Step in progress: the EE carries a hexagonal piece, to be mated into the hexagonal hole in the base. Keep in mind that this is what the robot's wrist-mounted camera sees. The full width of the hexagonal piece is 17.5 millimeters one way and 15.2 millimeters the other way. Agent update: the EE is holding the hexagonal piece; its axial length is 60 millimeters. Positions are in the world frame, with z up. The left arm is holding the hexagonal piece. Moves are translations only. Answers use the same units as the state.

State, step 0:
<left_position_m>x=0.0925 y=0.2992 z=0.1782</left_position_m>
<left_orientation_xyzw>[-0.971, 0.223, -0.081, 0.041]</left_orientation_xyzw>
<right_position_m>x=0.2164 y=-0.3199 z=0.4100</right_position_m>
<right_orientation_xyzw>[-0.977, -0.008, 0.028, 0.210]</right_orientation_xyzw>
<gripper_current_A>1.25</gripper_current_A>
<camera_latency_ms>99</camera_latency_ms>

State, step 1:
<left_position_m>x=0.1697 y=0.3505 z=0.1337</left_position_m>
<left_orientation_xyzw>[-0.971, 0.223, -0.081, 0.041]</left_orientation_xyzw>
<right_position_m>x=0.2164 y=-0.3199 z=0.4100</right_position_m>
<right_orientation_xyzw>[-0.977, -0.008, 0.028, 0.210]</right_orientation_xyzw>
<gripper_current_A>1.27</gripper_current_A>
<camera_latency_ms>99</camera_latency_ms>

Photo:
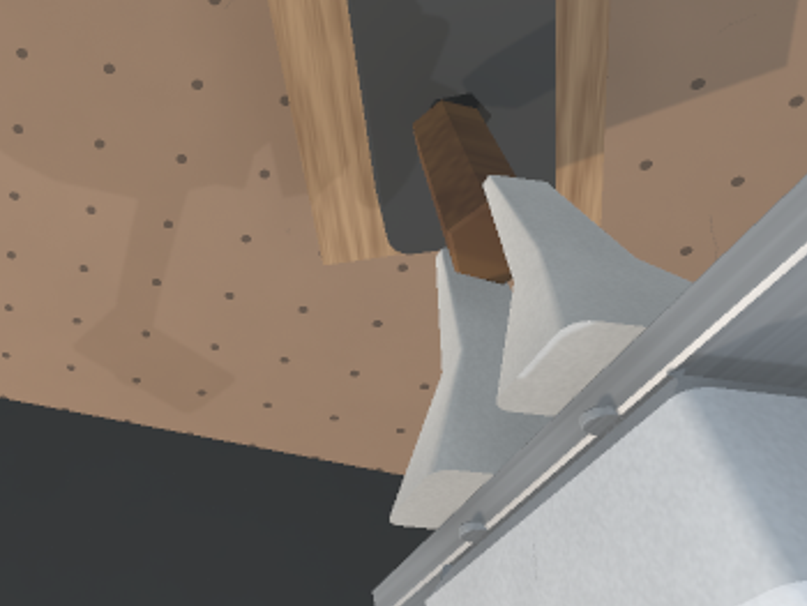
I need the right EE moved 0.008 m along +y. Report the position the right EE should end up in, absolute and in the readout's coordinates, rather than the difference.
x=0.2164 y=-0.3119 z=0.4100
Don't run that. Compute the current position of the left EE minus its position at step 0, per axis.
x=0.0772 y=0.0513 z=-0.0445
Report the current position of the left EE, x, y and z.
x=0.1697 y=0.3505 z=0.1337
